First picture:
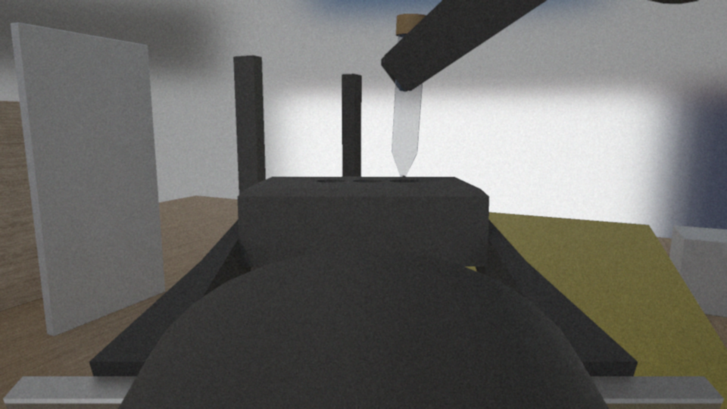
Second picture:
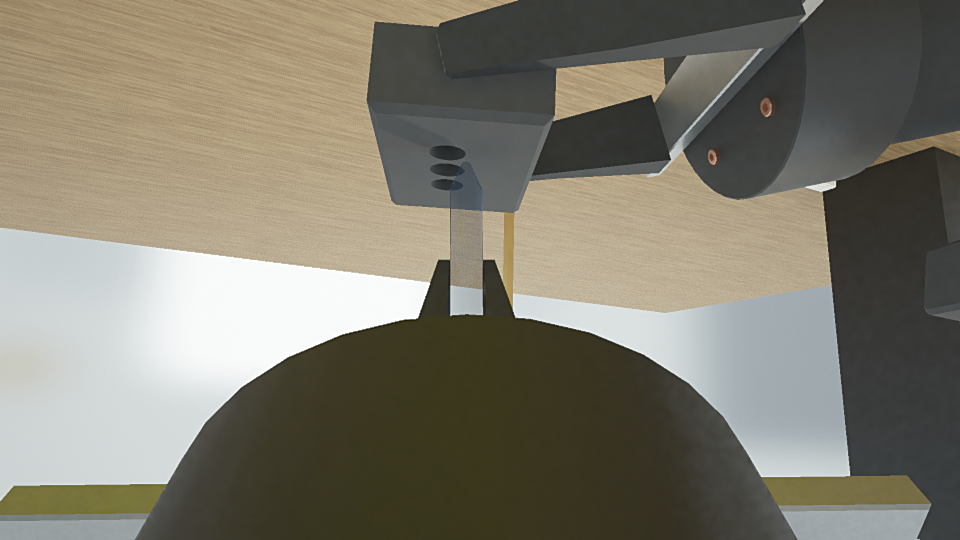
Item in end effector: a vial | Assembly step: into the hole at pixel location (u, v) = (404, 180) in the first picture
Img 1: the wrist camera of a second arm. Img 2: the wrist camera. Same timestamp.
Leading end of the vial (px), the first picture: [402, 175]
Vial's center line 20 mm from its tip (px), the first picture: [407, 111]
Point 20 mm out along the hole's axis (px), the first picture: [404, 118]
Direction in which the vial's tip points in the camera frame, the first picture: [-0.05, 0.98, 0.21]
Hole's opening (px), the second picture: [447, 153]
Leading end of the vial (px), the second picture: [466, 163]
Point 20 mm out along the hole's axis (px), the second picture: [442, 227]
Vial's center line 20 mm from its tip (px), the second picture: [466, 236]
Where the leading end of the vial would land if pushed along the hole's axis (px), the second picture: [466, 155]
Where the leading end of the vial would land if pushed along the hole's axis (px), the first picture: [402, 182]
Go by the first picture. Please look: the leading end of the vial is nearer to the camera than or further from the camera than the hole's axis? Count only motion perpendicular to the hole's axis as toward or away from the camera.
Nearer
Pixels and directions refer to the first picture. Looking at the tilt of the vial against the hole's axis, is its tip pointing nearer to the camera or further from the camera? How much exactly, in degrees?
3 deg further
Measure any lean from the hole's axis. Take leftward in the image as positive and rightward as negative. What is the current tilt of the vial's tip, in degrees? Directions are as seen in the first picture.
3°
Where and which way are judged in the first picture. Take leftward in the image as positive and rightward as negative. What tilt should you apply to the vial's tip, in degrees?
-3°
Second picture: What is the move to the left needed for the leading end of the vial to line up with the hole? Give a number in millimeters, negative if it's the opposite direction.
5
